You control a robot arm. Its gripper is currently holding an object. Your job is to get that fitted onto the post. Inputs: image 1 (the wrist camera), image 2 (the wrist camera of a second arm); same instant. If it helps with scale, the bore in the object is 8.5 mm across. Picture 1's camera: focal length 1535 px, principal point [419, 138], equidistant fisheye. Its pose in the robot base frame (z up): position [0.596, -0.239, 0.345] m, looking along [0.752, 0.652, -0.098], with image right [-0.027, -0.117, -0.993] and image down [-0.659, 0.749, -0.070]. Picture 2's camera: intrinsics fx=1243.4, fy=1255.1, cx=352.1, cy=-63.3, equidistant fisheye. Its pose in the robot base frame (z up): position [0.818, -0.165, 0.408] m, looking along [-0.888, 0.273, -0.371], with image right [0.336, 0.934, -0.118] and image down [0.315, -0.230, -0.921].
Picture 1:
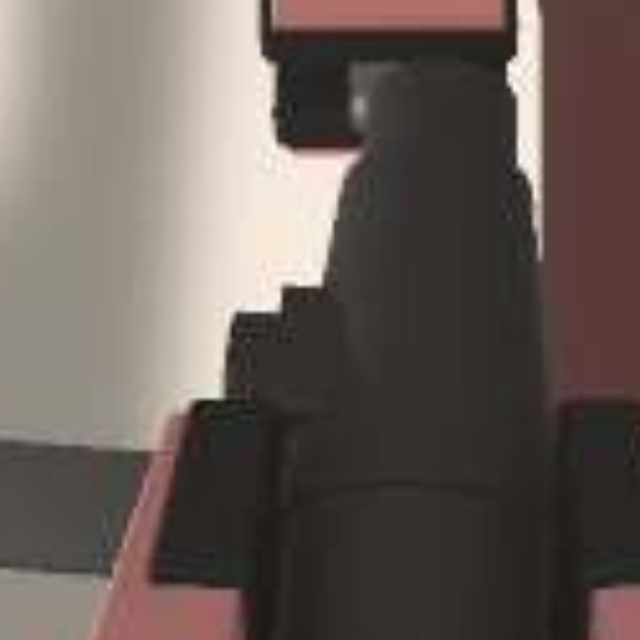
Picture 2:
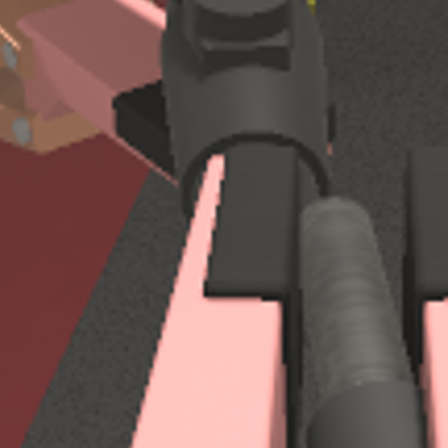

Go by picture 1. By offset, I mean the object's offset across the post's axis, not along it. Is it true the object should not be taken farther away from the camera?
No
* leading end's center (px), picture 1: [442, 104]
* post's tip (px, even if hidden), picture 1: [390, 127]
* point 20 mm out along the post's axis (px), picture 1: [388, 298]
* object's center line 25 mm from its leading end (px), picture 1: [429, 334]
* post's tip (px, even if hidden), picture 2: [330, 221]
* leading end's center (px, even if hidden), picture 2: [260, 250]
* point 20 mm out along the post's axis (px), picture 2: [309, 128]
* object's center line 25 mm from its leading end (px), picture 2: [248, 126]
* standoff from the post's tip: 2.9 mm
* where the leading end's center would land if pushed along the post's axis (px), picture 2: [262, 265]
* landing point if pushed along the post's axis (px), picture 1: [441, 80]
